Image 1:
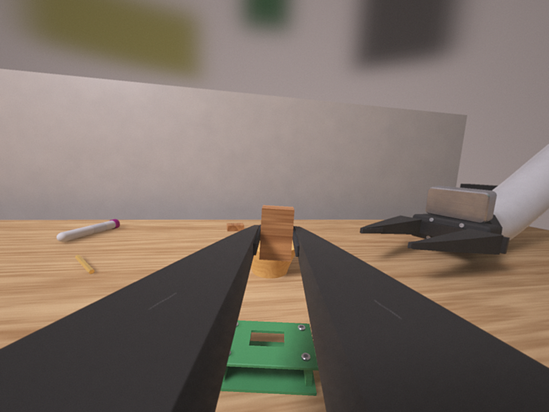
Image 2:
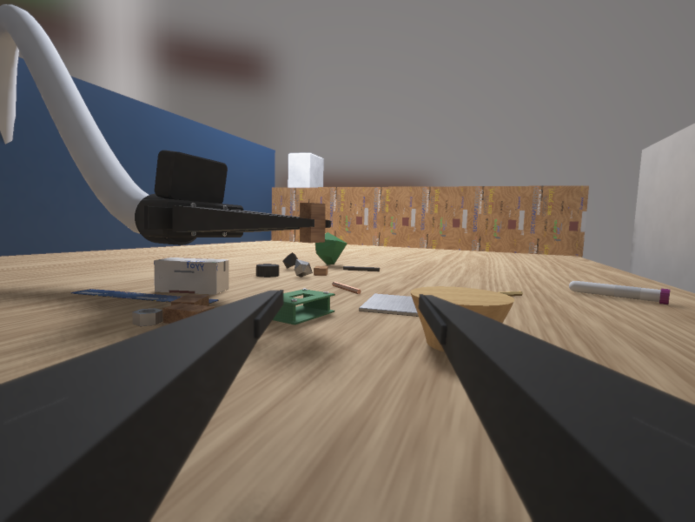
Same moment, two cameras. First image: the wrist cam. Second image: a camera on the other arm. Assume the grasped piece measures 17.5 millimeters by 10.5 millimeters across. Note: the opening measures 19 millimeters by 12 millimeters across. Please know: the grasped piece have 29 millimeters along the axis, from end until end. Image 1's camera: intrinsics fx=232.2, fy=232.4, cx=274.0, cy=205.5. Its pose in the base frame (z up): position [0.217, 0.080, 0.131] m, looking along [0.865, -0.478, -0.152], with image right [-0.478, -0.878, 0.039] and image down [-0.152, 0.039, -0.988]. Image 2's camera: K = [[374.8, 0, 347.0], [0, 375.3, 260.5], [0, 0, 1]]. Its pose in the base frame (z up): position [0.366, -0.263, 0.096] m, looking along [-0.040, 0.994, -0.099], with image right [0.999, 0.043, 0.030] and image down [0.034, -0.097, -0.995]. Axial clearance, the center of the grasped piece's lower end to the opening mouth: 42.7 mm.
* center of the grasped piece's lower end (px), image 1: [275, 257]
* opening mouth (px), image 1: [267, 338]
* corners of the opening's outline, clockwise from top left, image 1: [251, 330], [284, 331], [284, 347], [248, 345]
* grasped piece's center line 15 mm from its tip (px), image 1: [276, 231]
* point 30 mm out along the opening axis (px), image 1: [269, 287]
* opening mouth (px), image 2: [301, 295]
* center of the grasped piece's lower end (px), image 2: [312, 242]
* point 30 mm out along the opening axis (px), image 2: [302, 257]
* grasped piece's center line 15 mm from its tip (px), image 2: [312, 222]
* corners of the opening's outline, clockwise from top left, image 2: [287, 296], [303, 293], [315, 295], [299, 298]
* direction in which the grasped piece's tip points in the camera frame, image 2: [-0.02, 0.99, 0.12]
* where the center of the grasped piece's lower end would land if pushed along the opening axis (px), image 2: [311, 298]
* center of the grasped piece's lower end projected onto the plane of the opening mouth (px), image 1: [272, 324]
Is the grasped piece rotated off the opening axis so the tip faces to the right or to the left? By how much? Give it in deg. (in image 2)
1° right
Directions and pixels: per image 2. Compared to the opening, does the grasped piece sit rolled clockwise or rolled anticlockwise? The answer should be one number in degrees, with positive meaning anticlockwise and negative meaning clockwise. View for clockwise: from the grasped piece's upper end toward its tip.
0
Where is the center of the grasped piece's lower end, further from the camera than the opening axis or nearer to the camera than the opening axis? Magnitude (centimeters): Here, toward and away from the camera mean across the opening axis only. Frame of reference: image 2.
0.89 cm nearer
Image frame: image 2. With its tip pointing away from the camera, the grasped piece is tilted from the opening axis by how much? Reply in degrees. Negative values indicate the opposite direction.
1
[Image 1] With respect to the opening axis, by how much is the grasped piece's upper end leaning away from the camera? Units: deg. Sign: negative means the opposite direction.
0
